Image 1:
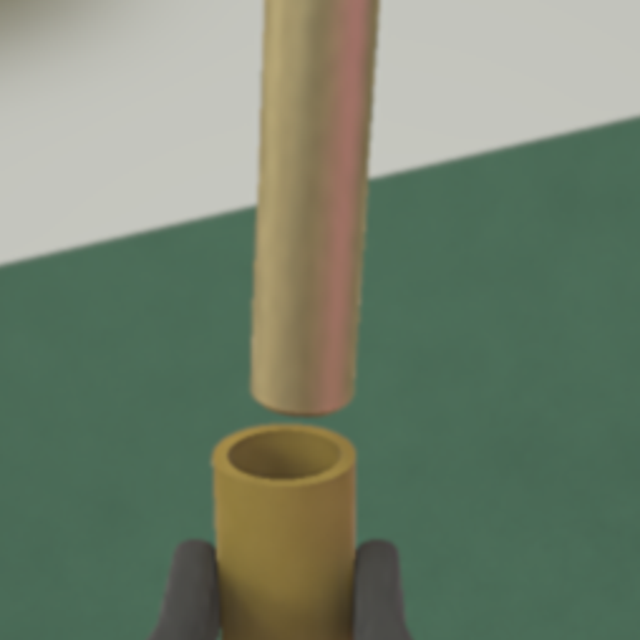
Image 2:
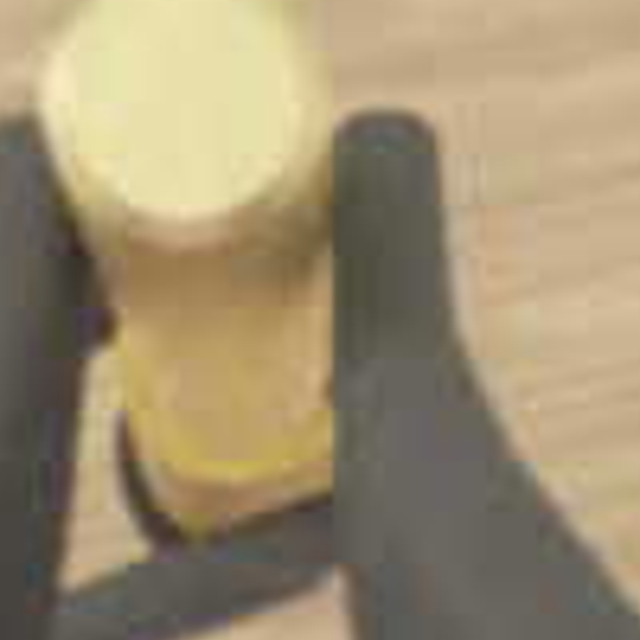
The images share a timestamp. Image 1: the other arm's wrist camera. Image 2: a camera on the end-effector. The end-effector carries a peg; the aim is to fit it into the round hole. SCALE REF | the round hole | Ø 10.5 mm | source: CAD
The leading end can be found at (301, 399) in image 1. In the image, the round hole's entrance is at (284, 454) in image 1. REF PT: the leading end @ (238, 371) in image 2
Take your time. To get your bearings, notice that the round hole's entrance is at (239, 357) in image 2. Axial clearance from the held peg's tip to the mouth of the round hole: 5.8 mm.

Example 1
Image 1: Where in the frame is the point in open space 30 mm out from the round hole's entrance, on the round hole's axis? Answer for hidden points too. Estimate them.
(279, 126)
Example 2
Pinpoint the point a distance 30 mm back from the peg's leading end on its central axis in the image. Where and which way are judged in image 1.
(319, 59)
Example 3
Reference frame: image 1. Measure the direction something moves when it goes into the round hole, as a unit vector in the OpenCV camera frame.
[0.00, 0.88, 0.48]
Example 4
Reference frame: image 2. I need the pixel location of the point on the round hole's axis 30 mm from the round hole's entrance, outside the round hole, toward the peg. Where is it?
(225, 238)
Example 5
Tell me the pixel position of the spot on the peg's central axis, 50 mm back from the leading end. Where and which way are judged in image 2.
(209, 221)
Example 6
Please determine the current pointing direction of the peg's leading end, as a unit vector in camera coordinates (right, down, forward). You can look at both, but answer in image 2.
[0.00, 0.19, 0.98]
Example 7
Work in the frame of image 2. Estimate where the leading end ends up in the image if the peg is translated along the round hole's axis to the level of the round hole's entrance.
(240, 391)
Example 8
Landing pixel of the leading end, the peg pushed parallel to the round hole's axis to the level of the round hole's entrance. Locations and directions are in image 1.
(302, 457)
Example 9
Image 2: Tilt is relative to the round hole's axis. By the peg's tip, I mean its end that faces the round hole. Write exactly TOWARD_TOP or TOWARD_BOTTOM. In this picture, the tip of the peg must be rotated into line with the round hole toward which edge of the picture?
TOWARD_BOTTOM
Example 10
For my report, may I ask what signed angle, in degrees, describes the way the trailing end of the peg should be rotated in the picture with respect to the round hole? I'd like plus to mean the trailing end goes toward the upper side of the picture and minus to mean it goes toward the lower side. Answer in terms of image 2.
+3°
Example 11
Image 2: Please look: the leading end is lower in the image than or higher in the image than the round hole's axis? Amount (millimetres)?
Lower, 1.8 mm
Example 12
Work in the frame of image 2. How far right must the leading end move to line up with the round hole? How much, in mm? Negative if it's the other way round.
-0.1
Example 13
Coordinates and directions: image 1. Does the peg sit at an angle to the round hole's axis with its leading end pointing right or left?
Left
